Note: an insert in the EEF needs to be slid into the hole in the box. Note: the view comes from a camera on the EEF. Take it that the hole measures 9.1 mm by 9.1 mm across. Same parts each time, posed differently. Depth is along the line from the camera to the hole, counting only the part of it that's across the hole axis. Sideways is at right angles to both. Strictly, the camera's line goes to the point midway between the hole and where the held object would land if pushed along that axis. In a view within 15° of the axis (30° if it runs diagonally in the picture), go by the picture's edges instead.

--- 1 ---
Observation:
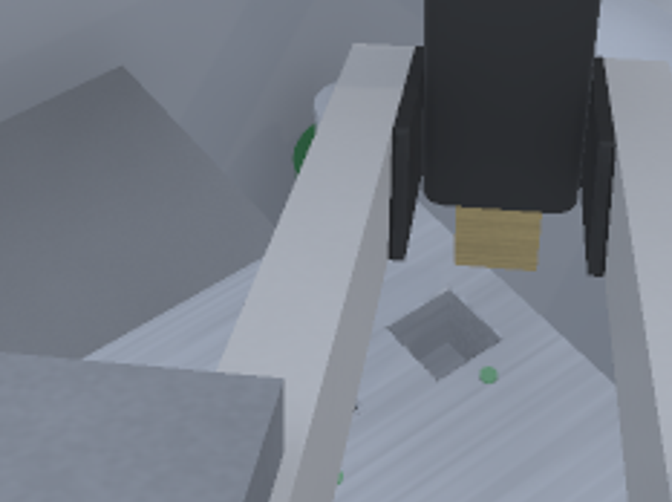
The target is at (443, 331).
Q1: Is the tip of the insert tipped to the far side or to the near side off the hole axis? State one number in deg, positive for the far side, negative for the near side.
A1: 0

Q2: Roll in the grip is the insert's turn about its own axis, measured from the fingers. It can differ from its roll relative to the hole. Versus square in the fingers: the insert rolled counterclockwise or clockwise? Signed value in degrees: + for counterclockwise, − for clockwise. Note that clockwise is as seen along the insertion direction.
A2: 0

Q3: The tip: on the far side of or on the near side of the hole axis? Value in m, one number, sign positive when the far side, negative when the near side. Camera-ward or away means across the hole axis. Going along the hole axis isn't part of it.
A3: +0.0059

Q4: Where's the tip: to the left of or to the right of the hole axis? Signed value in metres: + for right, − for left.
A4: +0.0054
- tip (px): (496, 239)
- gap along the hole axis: 0.0094 m

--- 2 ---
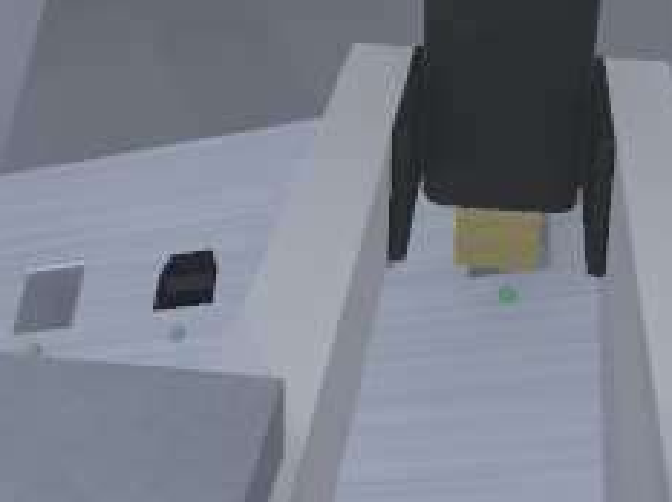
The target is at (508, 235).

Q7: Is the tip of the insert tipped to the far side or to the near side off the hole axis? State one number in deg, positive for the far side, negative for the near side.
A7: -1

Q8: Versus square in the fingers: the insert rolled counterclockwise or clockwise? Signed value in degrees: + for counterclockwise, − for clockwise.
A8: 0

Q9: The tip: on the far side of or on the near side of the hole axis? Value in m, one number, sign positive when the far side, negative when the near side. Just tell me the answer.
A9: -0.0021

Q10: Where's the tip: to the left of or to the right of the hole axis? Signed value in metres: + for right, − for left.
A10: -0.0013
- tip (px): (496, 239)
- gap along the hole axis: 0.0035 m

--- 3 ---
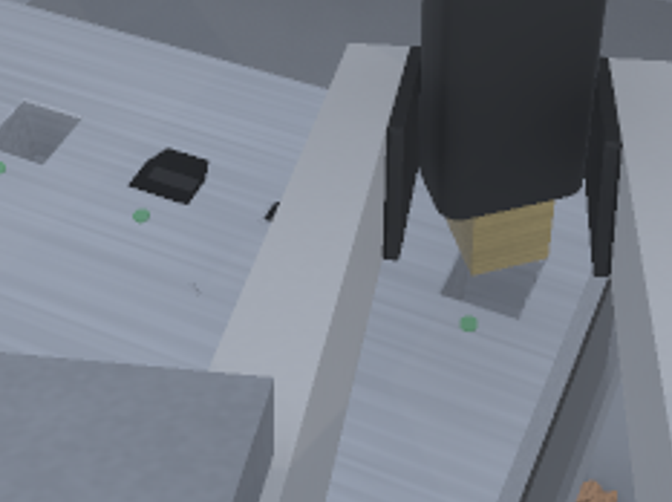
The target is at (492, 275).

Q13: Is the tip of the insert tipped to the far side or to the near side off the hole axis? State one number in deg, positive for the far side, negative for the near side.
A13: 0

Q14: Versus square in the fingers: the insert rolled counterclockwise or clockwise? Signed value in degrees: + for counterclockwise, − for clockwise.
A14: +23

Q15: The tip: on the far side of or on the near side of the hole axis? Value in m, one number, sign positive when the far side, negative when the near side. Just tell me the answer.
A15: 0.0000

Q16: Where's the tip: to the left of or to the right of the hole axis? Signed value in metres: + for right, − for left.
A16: +0.0001
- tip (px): (495, 239)
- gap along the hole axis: 0.0063 m

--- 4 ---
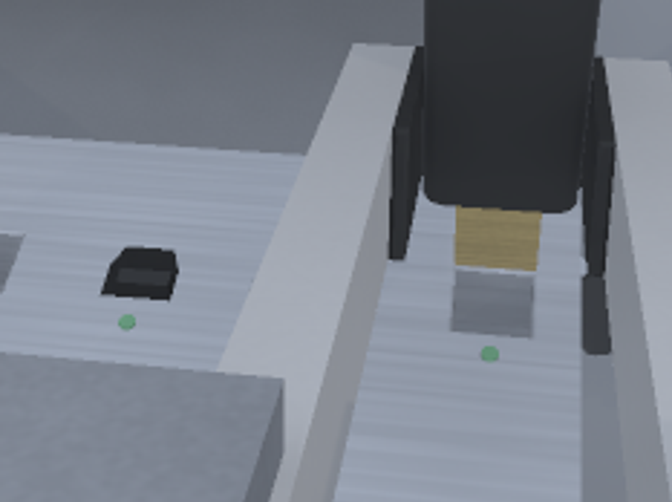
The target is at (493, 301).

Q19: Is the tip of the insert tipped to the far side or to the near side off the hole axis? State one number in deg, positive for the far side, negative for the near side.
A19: 0

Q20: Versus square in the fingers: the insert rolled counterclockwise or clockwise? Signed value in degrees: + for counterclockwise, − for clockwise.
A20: 0

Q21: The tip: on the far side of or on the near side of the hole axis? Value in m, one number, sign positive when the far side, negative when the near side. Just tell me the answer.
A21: 0.0000

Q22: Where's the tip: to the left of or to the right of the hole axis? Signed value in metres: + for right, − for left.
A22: 0.0000
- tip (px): (496, 239)
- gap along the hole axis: 0.0109 m

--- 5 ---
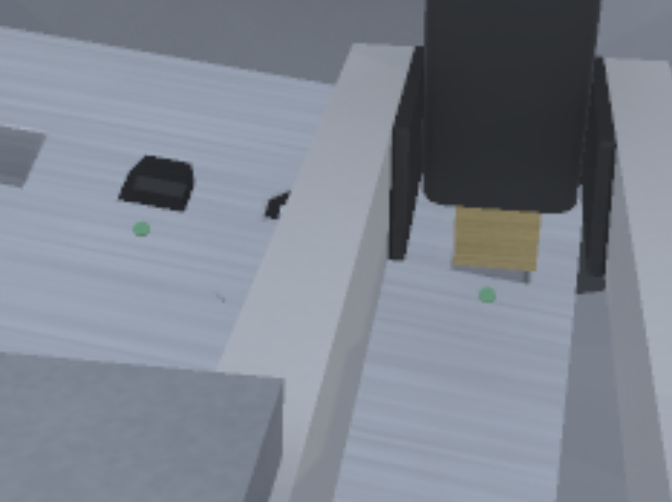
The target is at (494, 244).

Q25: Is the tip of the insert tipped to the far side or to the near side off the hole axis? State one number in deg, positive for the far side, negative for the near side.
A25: -3

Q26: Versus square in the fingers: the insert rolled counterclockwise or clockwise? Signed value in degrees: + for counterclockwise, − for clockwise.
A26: 0

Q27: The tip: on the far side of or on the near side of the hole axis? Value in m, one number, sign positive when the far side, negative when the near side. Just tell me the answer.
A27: -0.0079
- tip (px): (496, 238)
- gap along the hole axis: 0.0110 m
